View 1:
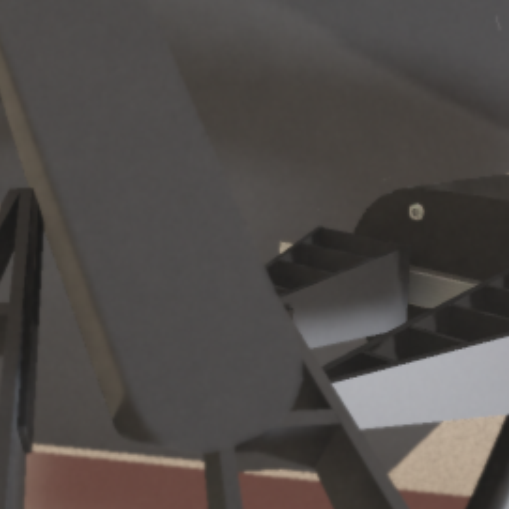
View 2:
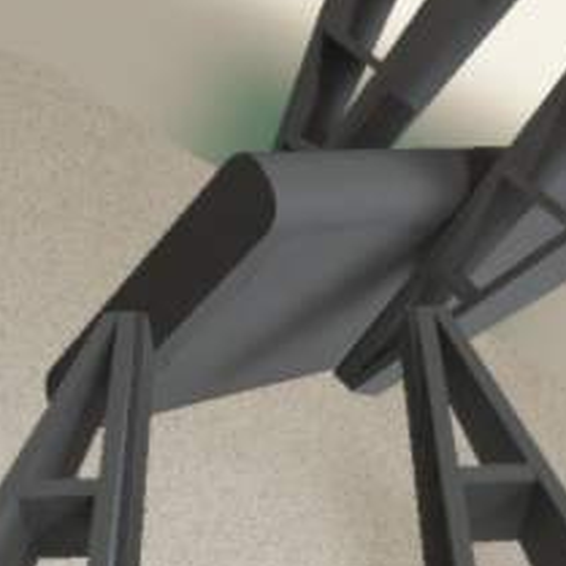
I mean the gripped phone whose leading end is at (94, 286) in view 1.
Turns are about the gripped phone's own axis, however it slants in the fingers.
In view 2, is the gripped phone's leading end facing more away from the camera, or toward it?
toward
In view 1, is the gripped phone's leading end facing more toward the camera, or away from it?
away
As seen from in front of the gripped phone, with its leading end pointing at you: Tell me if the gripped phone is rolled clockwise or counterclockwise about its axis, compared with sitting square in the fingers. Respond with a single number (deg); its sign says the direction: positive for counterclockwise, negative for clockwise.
-19
